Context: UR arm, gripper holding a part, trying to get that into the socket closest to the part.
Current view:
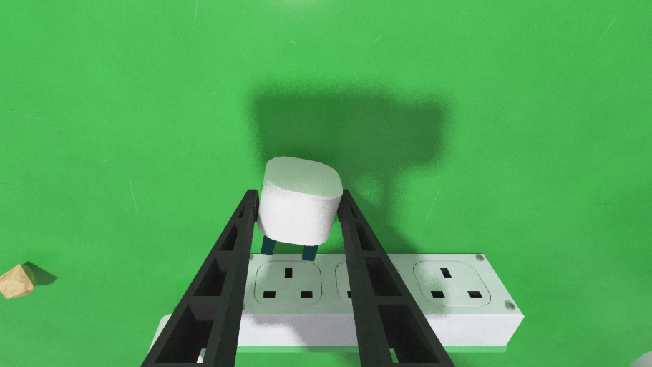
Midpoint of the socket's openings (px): (288, 281)
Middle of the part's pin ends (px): (287, 244)
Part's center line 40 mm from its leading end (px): (302, 182)
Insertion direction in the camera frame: [0.00, 0.82, 0.57]
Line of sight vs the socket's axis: 40°
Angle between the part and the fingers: 93°
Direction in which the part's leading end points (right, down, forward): [-0.20, 0.84, 0.50]
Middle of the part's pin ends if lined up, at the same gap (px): (287, 241)
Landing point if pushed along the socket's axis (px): (288, 284)
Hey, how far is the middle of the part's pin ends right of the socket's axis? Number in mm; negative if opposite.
+0.2
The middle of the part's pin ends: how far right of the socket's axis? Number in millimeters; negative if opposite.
+0.2
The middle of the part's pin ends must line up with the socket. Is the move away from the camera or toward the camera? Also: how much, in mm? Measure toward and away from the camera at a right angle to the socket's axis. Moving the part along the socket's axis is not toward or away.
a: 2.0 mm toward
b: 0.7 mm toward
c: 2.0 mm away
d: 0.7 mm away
c
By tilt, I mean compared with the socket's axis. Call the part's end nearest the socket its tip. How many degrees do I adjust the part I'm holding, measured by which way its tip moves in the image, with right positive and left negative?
12°
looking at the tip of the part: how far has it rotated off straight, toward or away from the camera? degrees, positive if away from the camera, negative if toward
-3°
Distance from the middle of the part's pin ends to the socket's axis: 2.0 mm
